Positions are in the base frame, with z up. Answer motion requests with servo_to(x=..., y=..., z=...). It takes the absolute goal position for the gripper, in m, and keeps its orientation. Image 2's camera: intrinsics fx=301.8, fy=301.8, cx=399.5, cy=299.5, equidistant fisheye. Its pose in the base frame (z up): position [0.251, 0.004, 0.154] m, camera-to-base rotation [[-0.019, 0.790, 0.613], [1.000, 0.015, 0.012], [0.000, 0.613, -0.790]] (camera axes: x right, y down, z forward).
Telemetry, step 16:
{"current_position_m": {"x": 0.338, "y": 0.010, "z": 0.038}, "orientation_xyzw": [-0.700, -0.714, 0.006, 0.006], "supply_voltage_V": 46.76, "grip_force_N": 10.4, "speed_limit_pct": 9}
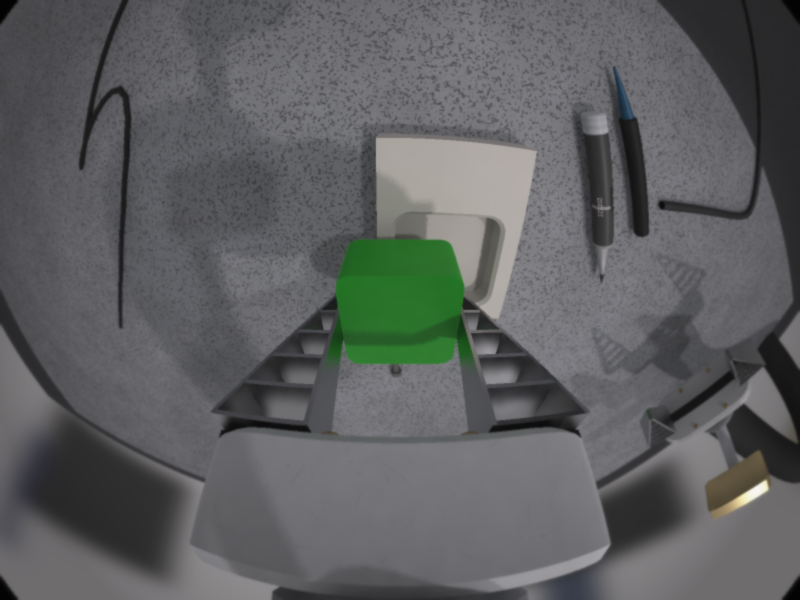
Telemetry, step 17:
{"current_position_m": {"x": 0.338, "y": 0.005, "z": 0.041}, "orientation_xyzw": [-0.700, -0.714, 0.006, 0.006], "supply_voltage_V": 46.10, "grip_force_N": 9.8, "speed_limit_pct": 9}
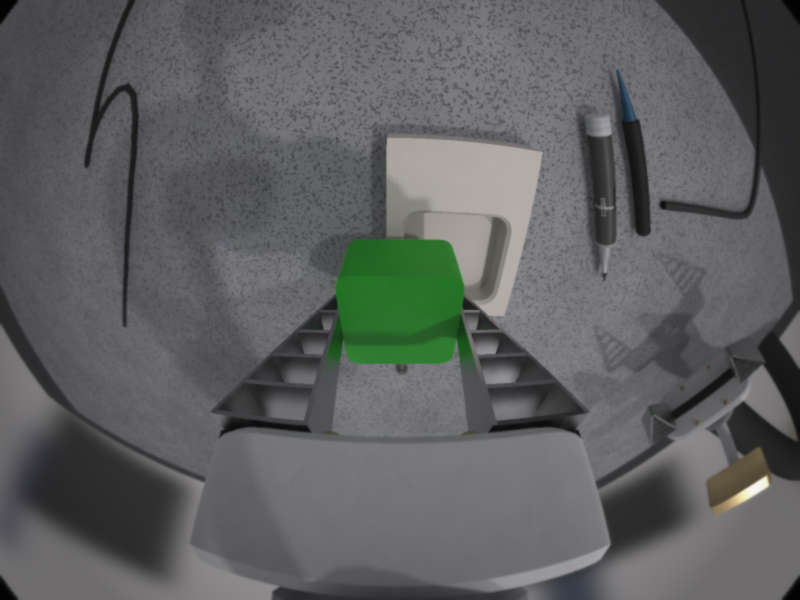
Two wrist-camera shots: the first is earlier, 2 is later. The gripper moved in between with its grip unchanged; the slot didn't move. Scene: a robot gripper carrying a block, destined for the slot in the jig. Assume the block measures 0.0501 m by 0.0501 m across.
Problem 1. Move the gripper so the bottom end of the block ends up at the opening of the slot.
servo_to(x=0.333, y=0.034, z=0.028)

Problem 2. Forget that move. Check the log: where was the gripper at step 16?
{"x": 0.338, "y": 0.010, "z": 0.038}

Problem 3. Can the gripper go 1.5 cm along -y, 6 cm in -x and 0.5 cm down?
servo_to(x=0.278, y=-0.010, z=0.036)
